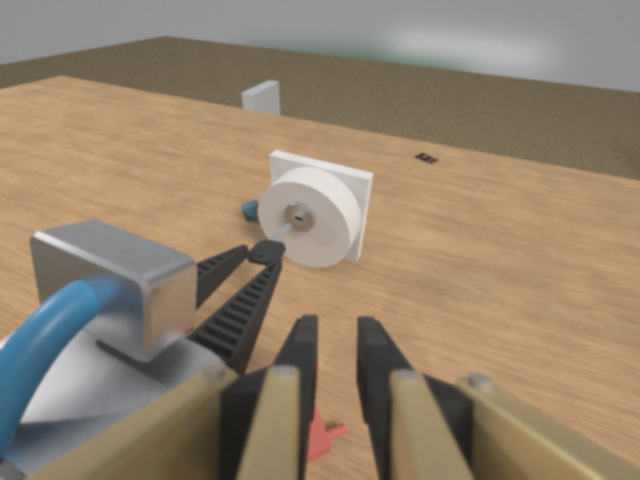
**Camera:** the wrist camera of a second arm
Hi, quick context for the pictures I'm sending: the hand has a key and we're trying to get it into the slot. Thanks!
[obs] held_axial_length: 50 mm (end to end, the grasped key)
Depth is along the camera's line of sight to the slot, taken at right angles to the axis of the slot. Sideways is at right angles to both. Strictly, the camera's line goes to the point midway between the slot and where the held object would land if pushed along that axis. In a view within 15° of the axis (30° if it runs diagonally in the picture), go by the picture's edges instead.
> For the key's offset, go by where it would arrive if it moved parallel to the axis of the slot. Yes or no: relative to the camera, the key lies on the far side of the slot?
Yes
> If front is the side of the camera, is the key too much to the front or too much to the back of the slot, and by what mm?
Too much to the back, 4.6 mm.
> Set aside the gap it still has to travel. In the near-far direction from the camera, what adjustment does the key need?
Move it nearer the camera.
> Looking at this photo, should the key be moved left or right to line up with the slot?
It should be moved right.
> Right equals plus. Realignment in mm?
1.5 mm
